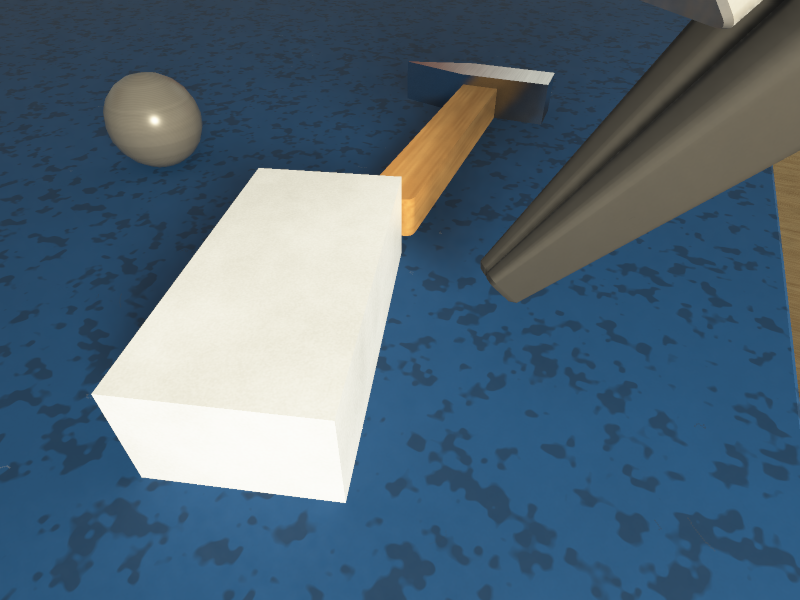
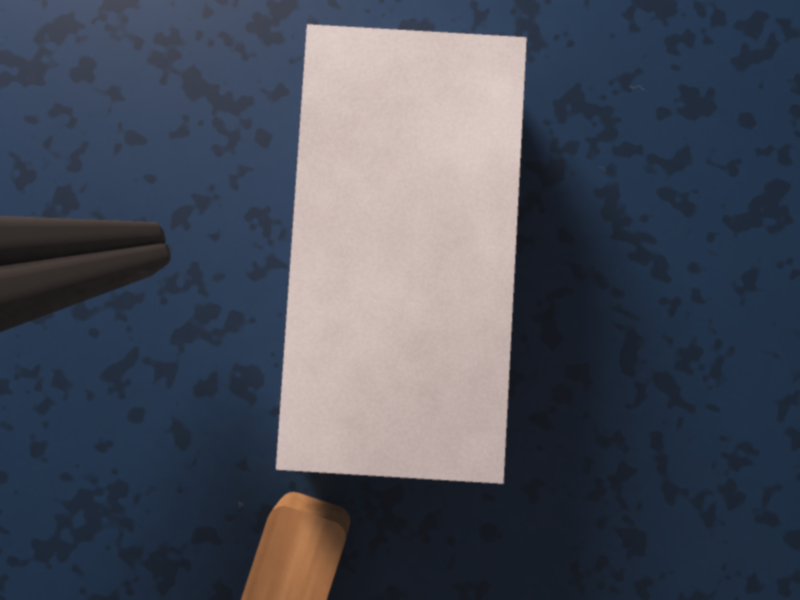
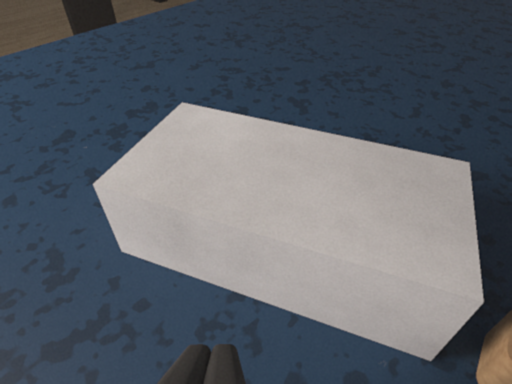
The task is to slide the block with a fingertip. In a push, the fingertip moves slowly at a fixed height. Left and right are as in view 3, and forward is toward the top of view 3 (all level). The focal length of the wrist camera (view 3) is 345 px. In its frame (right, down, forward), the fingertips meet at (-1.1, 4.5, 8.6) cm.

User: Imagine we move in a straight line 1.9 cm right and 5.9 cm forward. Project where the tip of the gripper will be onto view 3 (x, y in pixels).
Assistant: (277, 204)

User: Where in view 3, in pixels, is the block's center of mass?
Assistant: (285, 209)

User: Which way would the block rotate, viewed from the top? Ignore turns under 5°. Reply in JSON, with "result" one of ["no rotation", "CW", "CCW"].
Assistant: {"result": "no rotation"}

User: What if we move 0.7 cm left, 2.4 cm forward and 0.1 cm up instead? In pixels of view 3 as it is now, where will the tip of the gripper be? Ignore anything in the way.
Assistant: (194, 286)

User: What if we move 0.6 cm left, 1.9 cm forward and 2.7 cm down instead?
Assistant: (206, 343)

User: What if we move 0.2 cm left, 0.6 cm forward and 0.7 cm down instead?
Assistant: (207, 358)
